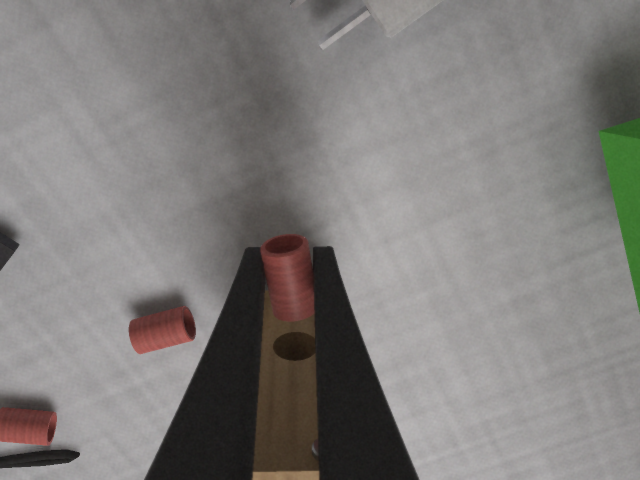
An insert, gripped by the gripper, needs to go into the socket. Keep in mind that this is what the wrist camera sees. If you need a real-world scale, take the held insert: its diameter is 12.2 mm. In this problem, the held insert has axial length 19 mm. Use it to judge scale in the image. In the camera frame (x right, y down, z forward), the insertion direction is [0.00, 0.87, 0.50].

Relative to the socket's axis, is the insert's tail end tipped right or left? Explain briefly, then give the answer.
Tip at (295, 308)
10 mm back along its center line: (289, 275)
If it were straight, that would be at (295, 276)
The difference has a component of 5.3 px left
At about 3.91 px/mm, that's 5.3 / 3.91 = 1.4 mm
Its tail end leans asin(1.4 / 10) = 8° that way, so its tip points right
Final answer: left
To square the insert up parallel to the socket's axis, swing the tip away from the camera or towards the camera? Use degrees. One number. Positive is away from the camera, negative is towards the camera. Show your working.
Tip at (295, 308)
10 mm back along its center line: (289, 275)
If it were straight, that would be at (295, 276)
The difference has a component of 1.5 px away from the camera
At about 2.14 px/mm, that's 1.5 / 2.14 = 0.7 mm
Its tail end leans asin(0.7 / 10) = 4° that way, so its tip points towards the camera
Final answer: 4
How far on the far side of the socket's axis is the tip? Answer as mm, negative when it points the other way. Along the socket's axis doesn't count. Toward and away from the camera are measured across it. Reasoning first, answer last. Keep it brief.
Tip at (295, 308), socket at (295, 345)
Gap along the axis ≈ 17.5 mm
Pushed straight in, it lands at (296, 359)
Its miss has a component of 14.1 px towards the camera
Scale that way ≈ 2.31 px/mm
Offset = 14.1 / 2.31 = 6.1 mm
Final answer: -6.1
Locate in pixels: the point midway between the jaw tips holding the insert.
(289, 254)
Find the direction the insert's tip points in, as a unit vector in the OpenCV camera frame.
[0.14, 0.89, 0.44]
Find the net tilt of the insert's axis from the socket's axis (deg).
9 degrees
